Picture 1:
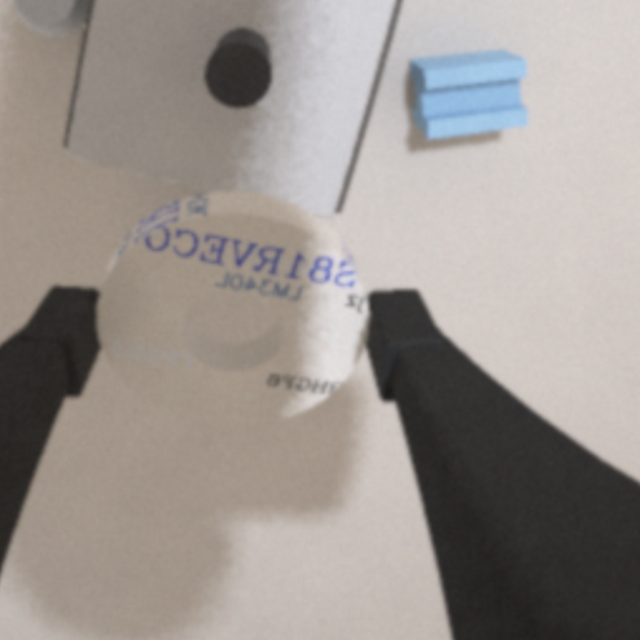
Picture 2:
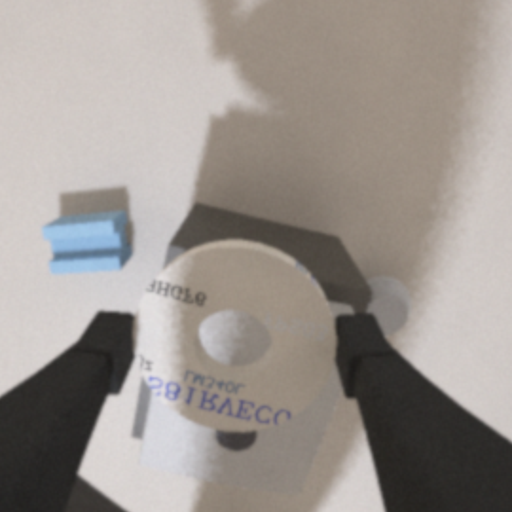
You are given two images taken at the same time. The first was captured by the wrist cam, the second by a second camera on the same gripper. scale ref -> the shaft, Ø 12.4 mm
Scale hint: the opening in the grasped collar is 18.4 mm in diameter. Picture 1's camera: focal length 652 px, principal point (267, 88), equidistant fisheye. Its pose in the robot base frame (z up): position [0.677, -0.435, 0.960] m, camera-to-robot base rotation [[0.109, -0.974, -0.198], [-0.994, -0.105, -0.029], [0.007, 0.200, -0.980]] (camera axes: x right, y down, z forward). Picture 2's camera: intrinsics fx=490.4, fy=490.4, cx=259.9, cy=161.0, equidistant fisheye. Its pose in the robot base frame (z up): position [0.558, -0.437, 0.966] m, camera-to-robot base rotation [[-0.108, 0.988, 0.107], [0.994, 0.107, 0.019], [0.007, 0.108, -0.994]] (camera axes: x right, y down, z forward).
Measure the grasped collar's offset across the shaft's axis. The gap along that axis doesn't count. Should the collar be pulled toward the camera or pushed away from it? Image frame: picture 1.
pulled

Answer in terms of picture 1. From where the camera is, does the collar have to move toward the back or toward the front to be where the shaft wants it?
front

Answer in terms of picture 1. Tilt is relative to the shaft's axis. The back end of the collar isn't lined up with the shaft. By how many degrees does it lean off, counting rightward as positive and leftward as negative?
+2.8°
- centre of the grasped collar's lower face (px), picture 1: (232, 305)
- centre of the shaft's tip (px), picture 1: (238, 75)
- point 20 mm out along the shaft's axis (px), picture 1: (233, 99)
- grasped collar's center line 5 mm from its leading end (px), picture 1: (232, 321)
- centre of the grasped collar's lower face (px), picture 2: (235, 333)
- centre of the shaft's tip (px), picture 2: (236, 436)
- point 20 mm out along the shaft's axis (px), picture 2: (233, 479)
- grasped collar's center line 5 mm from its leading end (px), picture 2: (234, 340)
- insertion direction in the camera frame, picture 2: [-0.01, -0.11, 0.99]
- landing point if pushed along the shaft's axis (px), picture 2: (237, 316)
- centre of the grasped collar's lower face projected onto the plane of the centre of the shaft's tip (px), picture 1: (235, 278)

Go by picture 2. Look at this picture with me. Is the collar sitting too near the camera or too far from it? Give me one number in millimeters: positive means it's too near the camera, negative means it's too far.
+41.4 mm

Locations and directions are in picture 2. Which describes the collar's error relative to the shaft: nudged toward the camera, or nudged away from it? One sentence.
It's nudged toward the camera.
